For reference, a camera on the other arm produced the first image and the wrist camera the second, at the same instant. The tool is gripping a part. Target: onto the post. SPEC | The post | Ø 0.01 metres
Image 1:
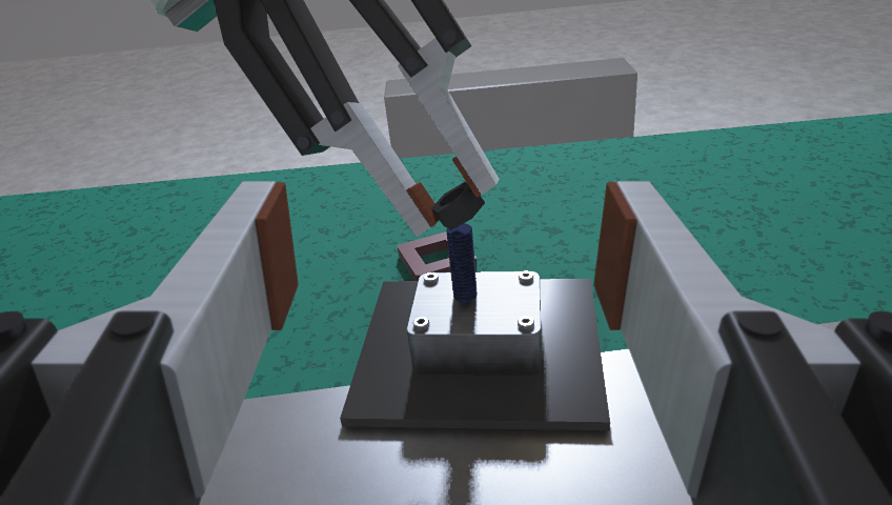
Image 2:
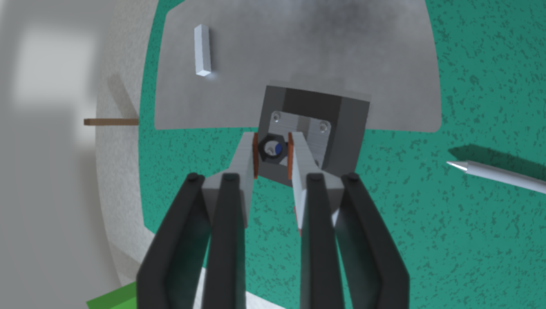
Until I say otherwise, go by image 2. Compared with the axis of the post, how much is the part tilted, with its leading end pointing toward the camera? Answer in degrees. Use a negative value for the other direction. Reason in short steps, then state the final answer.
Leading end at x=272, y=146
10 mm back along its center line: x=272, y=150
If it were straight, that would be at x=264, y=147
The difference has a component of 6.9 px toward the camera
At about 1.53 px/mm, that's 6.9 / 1.53 = 4.5 mm
Its back end leans asin(4.5 / 10) = 27° that way, so its leading end points away from the camera
Answer: -27

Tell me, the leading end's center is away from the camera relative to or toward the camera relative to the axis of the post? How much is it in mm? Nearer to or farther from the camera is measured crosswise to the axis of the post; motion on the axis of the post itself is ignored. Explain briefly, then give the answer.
Image 2: leading end at x=272, y=146, post at x=281, y=149
Image 1: leading end at x=464, y=215, post at x=459, y=228
Let g be the gap along the axis, d the offset away from image 2's camera, and s the offset downward in image 2
s ≈ -2.5 mm
In image 2 it looks 4.7 mm out along the axis: 0.45 g + 0.89 d + 0.02 s = 4.7
In image 1 it looks 4.9 mm out along the axis: 0.87 g + 0.11 d + 0.49 s = 4.9
Solving: g = 6.8 mm, d = 1.9 mm
Answer: away, 1.9 mm
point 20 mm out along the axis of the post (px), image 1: x=454, y=180
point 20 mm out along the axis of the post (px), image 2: x=264, y=152
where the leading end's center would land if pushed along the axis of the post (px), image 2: x=278, y=146
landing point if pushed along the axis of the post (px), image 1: x=465, y=231

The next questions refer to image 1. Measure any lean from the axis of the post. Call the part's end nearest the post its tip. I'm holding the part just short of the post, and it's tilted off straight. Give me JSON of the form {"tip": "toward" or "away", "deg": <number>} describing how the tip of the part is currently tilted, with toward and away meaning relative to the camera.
{"tip": "toward", "deg": 9}

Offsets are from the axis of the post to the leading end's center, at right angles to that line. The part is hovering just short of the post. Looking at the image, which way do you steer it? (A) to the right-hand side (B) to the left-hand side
B

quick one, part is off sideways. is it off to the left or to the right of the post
to the right
